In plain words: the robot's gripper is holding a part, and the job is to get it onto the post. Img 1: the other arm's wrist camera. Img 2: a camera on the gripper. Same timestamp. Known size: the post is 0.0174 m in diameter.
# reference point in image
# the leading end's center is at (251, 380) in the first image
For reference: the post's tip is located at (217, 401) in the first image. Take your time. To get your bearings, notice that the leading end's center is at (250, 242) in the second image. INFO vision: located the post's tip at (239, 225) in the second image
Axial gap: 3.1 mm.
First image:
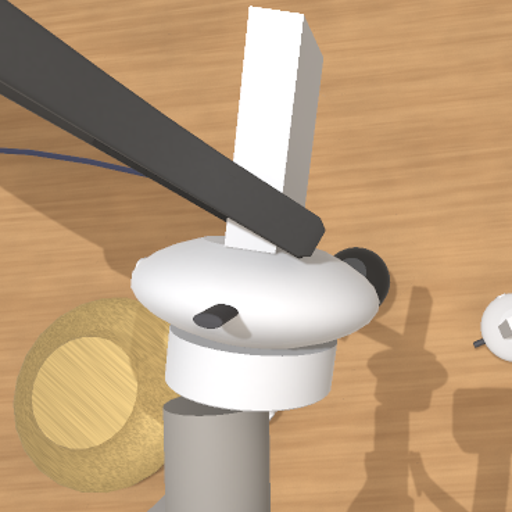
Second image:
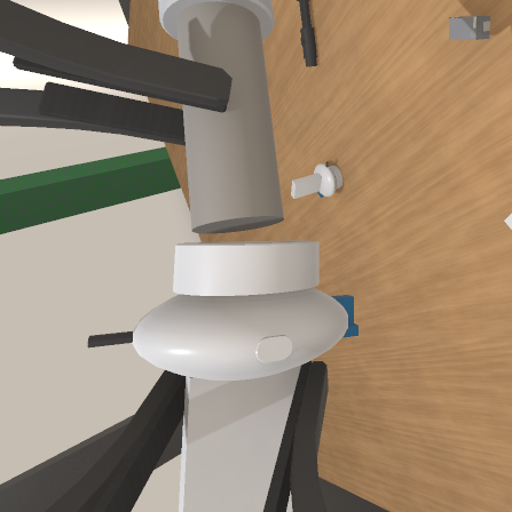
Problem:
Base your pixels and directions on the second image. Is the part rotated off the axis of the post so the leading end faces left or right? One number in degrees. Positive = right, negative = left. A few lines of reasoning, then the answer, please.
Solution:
Leading end at (250, 242)
50 mm back along its center line: (242, 501)
If it were straight, that would be at (278, 510)
The difference has a component of 36.9 px left
At about 5.75 px/mm, that's 36.9 / 5.75 = 6.4 mm
Its tail end leans asin(6.4 / 50) = 7° that way, so its leading end points right
=> 7

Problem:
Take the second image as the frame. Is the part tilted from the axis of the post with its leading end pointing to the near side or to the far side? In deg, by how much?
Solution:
near side, 7°

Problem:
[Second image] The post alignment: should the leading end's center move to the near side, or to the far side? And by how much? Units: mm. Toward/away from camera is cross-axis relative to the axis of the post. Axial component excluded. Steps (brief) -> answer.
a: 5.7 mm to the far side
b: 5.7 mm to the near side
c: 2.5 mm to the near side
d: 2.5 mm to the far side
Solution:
The second image: leading end at (250, 242), post at (239, 225)
The first image: leading end at (251, 380), post at (217, 401)
Let g be the gap along the axis, d the offset away from the second image's camera, and s the offset to the right in the second image
s ≈ 1.8 mm
In the second image it looks 3.9 mm out along the axis: 0.99 g + 0.15 d = 3.9
In the first image it looks 5.8 mm across the axis (right is positive): 0.99 d + 0.11 s = 5.8
Solving: g = 3.1 mm, d = 5.7 mm
=> b
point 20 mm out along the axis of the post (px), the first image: (215, 286)
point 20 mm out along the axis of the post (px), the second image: (249, 329)
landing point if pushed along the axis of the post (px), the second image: (249, 228)
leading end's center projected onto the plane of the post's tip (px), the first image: (251, 397)
